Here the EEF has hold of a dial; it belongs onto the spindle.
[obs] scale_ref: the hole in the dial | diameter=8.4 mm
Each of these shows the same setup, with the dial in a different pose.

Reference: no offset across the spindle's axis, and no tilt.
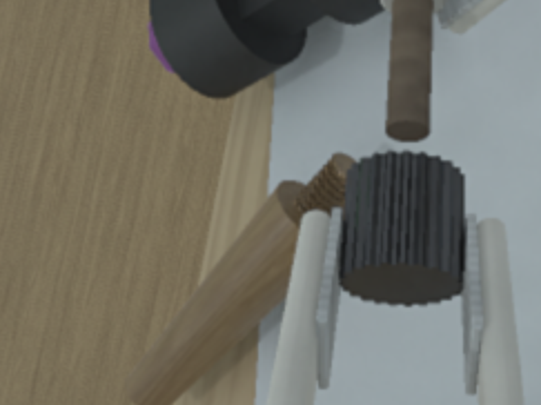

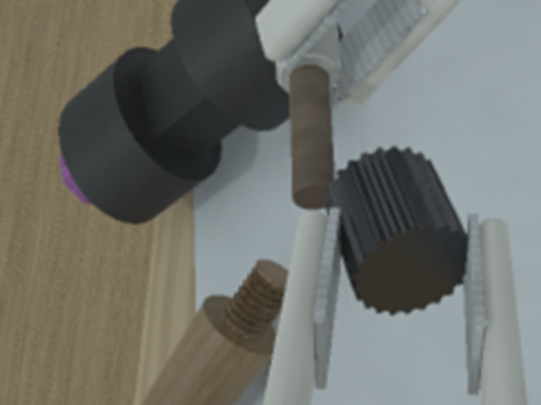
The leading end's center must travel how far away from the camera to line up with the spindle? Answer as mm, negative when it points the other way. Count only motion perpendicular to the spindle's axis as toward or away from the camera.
5.0
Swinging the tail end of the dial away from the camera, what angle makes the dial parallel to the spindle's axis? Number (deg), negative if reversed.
12.1
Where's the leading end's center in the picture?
(381, 191)

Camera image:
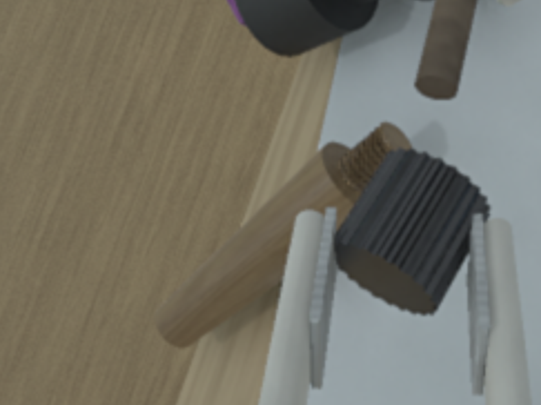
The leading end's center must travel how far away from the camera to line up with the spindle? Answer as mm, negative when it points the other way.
-0.7
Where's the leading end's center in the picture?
(437, 185)
